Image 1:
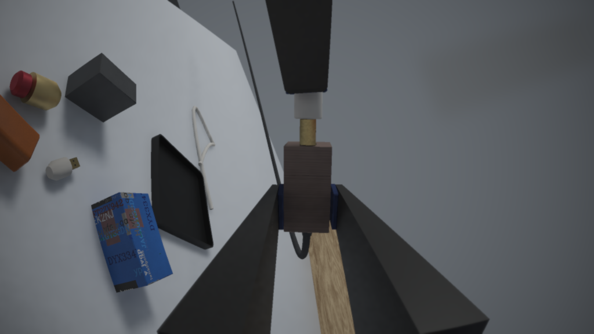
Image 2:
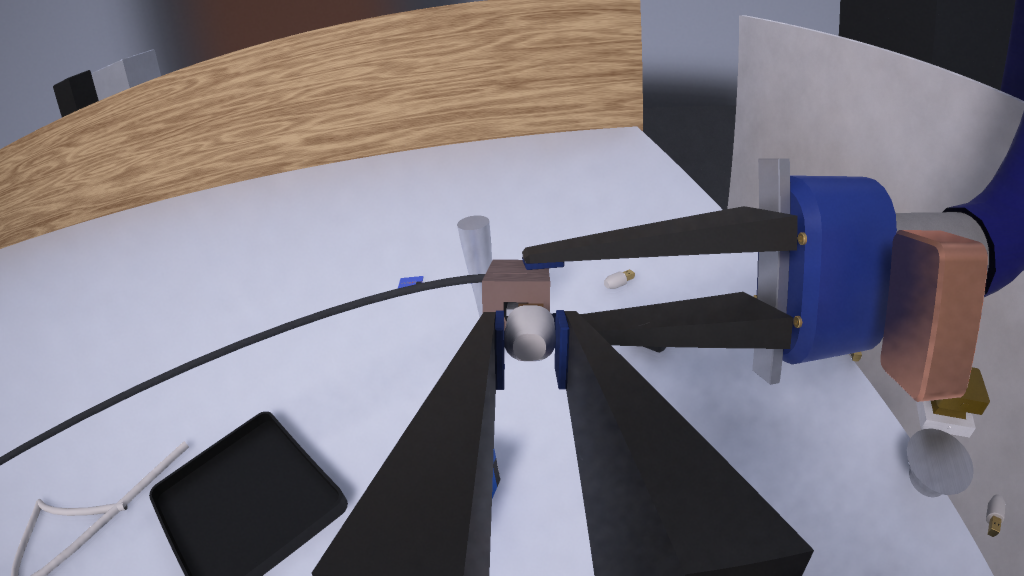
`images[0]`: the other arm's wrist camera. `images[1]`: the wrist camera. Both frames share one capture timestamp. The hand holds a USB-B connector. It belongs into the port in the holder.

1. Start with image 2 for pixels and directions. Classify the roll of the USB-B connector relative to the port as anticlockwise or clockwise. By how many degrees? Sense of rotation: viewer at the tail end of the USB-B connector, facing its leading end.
0.0°

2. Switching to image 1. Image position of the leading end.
[307, 144]

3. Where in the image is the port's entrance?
[308, 143]

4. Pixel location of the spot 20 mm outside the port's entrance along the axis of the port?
[308, 101]

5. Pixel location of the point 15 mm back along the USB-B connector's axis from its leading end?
[308, 112]

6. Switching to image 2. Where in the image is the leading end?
[530, 314]

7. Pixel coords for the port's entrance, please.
[516, 313]

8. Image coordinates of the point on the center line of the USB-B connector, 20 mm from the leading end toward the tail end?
[530, 333]

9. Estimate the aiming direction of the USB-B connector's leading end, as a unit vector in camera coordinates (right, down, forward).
[0.05, -0.22, 0.97]

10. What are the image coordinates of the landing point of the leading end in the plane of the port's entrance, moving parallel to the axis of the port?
[530, 313]

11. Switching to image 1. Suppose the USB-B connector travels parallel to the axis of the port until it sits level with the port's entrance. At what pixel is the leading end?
[307, 145]

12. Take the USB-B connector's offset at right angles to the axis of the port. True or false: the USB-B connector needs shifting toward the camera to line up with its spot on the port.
False

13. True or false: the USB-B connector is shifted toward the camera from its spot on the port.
True
